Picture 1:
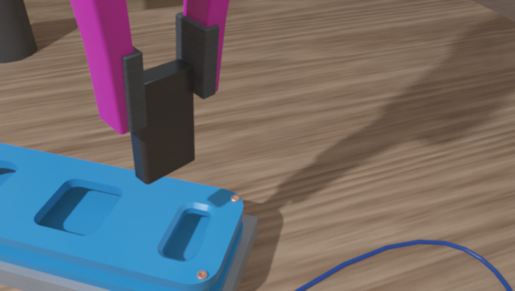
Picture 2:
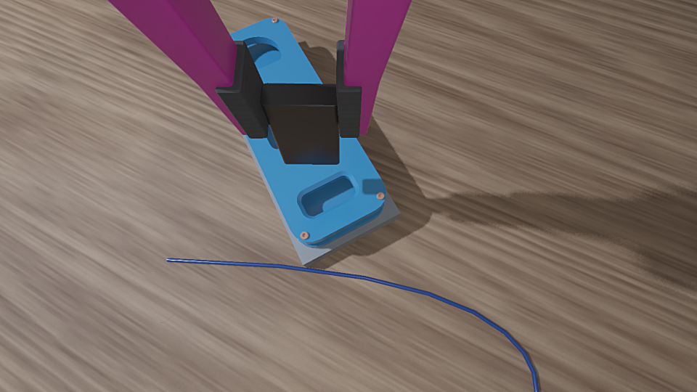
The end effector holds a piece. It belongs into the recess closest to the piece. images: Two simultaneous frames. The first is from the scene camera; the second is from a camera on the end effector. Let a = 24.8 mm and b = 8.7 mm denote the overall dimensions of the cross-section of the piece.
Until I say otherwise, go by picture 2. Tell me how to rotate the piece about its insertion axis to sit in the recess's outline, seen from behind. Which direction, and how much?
Counterclockwise, 28 degrees

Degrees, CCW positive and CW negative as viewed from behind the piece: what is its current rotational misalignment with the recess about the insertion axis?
-28°

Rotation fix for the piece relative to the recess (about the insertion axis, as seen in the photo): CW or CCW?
CCW

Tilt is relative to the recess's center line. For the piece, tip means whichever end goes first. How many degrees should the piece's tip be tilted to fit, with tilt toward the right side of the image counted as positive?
4°

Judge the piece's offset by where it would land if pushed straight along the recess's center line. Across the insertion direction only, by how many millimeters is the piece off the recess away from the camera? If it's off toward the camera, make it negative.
+6.2 mm

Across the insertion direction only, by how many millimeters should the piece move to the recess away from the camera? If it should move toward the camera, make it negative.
-6.2 mm

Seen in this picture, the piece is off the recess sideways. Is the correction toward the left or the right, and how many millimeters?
Toward the right, 1.5 mm
